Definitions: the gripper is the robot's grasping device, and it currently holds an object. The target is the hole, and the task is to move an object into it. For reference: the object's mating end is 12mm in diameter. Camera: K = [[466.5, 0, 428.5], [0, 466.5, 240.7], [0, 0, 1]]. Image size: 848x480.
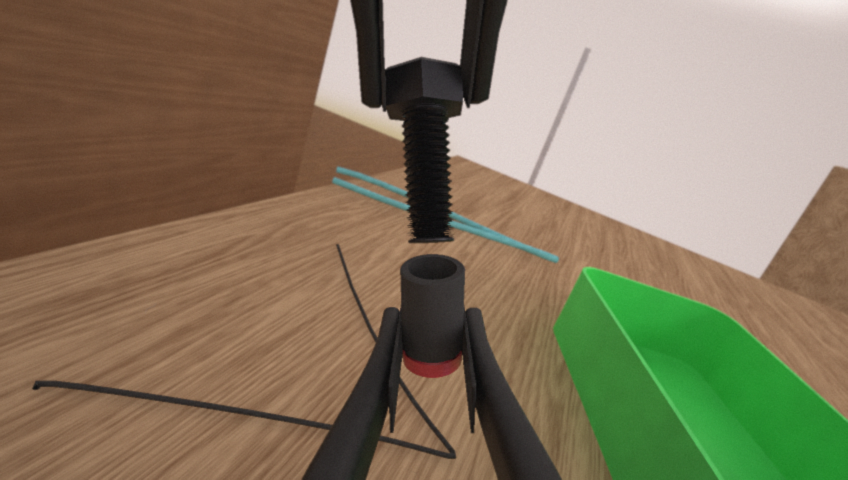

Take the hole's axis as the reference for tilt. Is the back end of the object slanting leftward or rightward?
It slants leftward.

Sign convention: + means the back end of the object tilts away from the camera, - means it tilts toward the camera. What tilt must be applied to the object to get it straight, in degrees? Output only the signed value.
-27

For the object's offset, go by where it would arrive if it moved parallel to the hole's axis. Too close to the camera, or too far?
Too close.

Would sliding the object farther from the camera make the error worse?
No

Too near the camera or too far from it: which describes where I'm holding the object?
Too near the camera.
